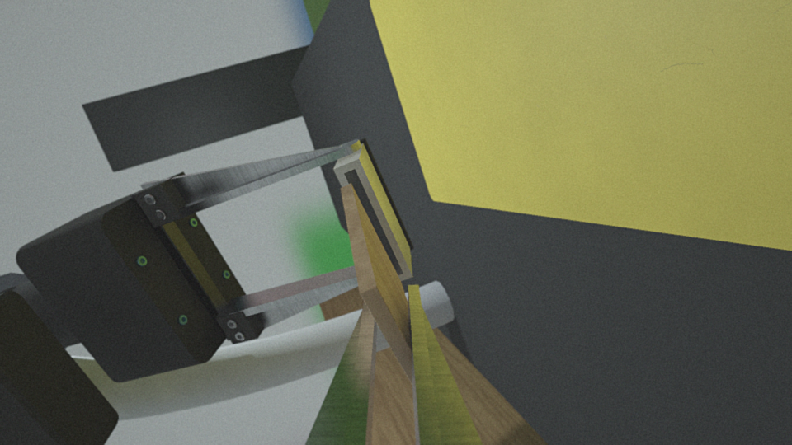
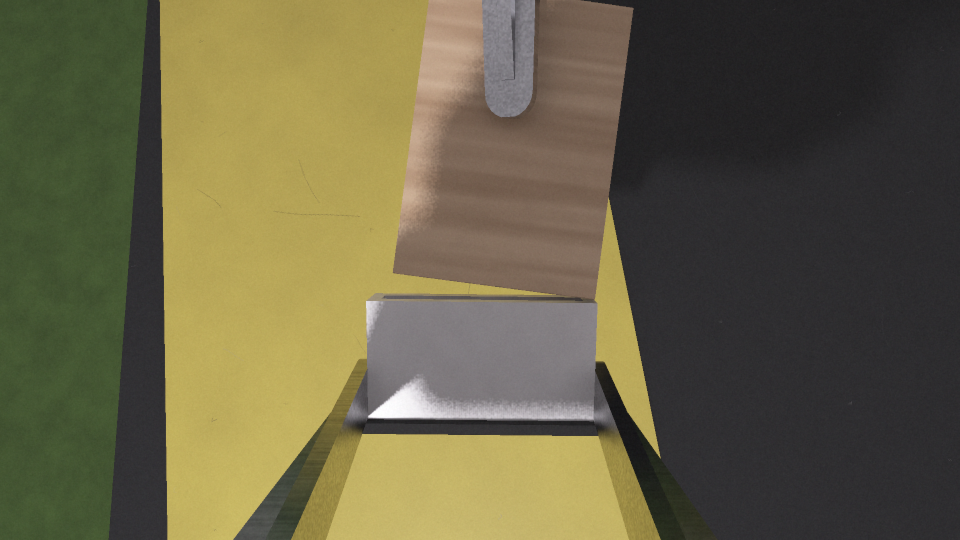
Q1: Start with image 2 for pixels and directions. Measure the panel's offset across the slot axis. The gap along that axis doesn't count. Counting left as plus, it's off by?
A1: -2.8 mm
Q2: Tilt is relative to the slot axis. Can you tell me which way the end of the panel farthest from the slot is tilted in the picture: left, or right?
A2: Right
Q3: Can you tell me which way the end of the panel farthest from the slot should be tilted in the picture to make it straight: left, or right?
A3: Left
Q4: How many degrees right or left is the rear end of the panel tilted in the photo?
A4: 7° right.
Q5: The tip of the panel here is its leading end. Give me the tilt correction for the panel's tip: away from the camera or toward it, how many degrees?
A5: Away from the camera, 7°
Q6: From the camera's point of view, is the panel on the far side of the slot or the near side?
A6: The near side
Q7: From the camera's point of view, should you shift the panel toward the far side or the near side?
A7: The far side
